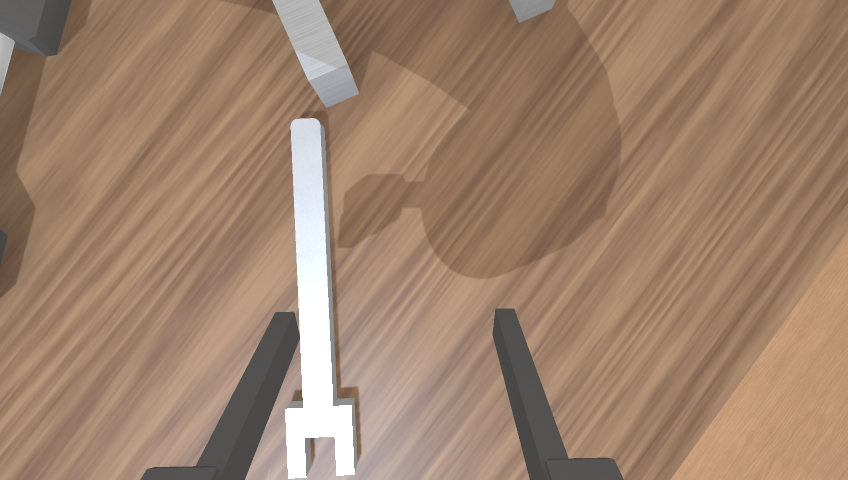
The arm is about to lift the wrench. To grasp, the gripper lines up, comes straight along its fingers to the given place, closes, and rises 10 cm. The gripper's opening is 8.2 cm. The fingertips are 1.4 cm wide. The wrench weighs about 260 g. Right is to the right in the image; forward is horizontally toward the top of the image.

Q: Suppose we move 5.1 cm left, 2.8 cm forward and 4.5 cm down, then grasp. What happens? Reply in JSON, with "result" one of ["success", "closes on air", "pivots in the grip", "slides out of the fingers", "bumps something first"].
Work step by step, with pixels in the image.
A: Open fingertips: [232, 253] and [383, 252]
Their height above the table: 0.8 cm
Way in: clear.
The fingers overlap it by 0.6 cm from their tips.
Width at the pads: 1.6 cm
Once gripped, the pads press on it about 5° from head-on.
Weight: about 260 g
Center of mass: [316, 311]
The pads can hold that.
Answer: {"result": "success"}

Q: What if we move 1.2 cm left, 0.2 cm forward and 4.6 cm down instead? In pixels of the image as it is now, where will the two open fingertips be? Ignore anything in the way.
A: [303, 300] and [453, 298]

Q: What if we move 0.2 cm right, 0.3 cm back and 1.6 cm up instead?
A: [290, 340] and [507, 337]

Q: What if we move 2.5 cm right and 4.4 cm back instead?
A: [358, 428] and [553, 424]

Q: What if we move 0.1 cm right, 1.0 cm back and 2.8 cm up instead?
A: [273, 370] and [512, 366]

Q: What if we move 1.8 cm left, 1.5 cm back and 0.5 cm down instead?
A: [259, 355] and [449, 352]

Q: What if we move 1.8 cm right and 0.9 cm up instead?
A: [337, 327] and [543, 324]

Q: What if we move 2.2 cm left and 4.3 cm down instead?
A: [283, 306] and [436, 304]

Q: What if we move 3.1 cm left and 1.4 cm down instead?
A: [241, 316] and [420, 313]
